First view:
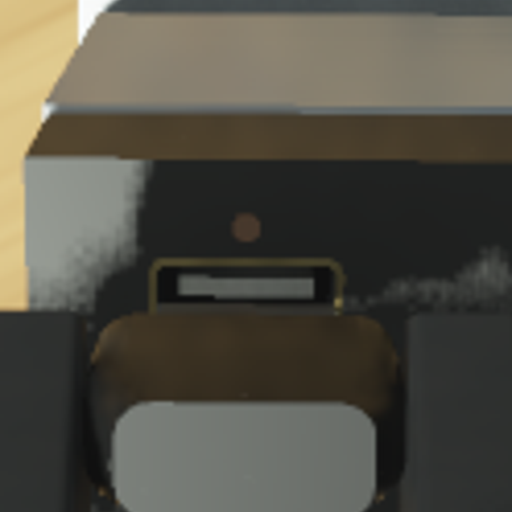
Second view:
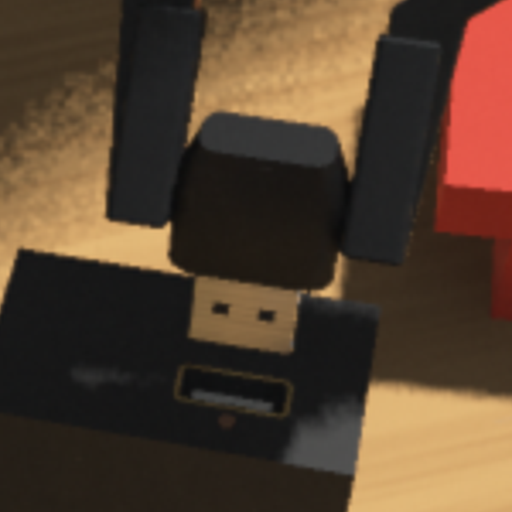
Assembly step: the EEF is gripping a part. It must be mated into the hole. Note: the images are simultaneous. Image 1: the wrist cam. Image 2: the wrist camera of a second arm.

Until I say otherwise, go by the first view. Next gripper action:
It's lined up and straight, so push it straight in.
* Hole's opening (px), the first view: (246, 301)
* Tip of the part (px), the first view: (245, 335)
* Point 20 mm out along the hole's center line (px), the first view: (245, 372)
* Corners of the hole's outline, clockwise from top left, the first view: (156, 265), (336, 266), (334, 337), (157, 336)
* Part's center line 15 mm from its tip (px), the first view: (245, 393)
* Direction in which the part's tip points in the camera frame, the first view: [0.00, -0.33, 0.94]
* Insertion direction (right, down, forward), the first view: [0.01, -0.33, 0.94]
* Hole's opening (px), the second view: (233, 390)
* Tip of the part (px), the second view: (241, 334)
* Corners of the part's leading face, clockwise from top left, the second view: (193, 312), (295, 329), (290, 355), (187, 338)
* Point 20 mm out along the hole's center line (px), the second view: (250, 269)
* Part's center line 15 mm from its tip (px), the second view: (254, 239)
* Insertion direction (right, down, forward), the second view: [0.02, 0.68, 0.73]
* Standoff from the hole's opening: 9.5 mm
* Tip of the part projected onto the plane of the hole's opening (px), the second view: (233, 389)
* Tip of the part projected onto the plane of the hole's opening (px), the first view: (246, 304)
